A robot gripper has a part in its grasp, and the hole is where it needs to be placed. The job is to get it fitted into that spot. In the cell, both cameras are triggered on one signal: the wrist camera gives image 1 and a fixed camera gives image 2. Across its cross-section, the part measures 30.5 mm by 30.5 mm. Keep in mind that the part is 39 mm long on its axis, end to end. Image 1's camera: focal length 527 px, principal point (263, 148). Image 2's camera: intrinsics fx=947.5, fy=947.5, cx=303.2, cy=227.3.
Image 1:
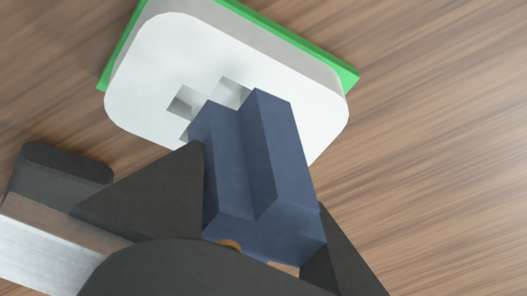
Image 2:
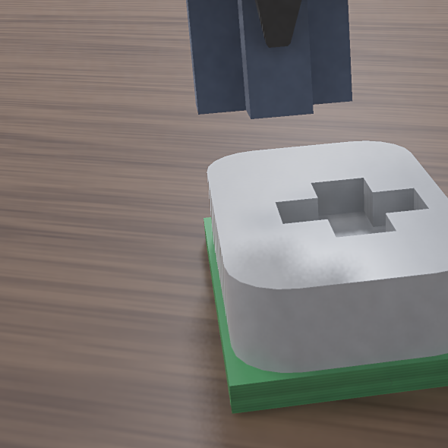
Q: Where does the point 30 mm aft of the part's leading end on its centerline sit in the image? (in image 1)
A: (257, 212)
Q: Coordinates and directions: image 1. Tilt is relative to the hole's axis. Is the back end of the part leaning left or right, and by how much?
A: Right, 5°
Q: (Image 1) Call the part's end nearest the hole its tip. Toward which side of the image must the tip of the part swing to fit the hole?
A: Right
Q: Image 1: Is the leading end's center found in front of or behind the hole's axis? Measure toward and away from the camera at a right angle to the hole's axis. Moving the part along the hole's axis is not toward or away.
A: in front
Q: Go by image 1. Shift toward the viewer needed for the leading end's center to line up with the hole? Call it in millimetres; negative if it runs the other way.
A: -12.5
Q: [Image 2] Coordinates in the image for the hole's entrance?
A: (350, 205)
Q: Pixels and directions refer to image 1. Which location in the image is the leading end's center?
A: (243, 131)
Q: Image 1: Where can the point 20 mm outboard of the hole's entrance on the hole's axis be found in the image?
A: (214, 155)
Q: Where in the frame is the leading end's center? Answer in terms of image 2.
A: (272, 102)
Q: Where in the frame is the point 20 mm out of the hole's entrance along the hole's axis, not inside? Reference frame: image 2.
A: (348, 114)
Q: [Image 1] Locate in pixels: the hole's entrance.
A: (215, 116)
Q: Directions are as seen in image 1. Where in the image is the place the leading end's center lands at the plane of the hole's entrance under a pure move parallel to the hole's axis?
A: (241, 85)
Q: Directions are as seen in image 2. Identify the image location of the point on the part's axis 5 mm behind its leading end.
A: (270, 78)
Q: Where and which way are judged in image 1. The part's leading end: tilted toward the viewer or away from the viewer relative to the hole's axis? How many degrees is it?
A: toward, 3°
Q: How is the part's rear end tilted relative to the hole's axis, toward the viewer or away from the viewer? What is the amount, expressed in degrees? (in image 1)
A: away, 3°
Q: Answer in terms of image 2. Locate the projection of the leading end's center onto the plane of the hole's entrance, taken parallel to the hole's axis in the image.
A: (279, 210)
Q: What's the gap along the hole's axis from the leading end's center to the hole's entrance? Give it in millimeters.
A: 23.6 mm
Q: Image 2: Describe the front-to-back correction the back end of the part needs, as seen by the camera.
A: Leaning toward the camera
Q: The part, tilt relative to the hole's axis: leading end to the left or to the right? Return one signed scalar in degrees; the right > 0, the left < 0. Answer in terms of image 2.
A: 1
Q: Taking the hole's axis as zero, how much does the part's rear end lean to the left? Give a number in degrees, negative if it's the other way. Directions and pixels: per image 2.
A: 1
